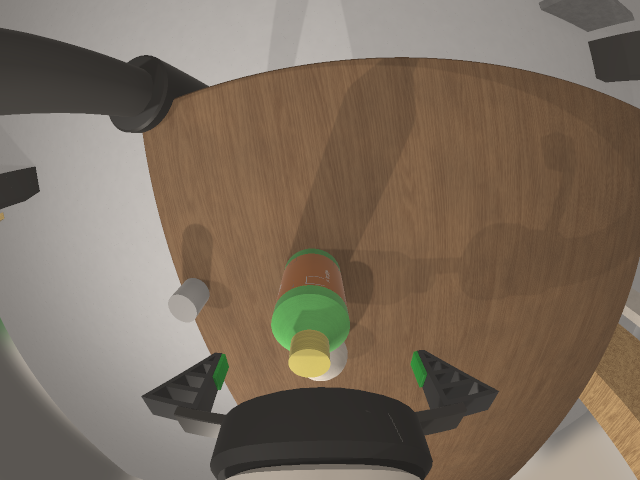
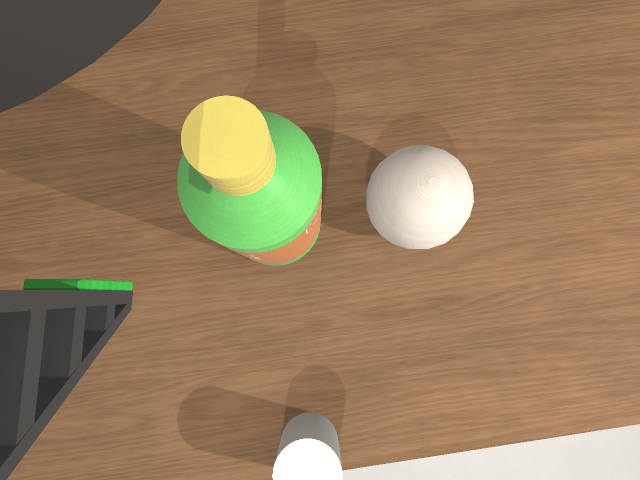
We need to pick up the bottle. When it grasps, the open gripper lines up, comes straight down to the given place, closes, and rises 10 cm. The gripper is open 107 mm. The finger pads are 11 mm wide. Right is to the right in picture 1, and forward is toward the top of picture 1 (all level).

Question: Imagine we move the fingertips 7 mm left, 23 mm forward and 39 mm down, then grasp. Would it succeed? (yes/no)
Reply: no

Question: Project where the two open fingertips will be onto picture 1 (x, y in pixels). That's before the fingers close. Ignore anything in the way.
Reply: [227, 293] and [390, 292]

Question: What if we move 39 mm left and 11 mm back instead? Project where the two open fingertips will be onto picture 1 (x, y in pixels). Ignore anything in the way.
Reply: [176, 365] and [345, 375]

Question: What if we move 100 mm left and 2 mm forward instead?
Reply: [103, 336] and [238, 358]
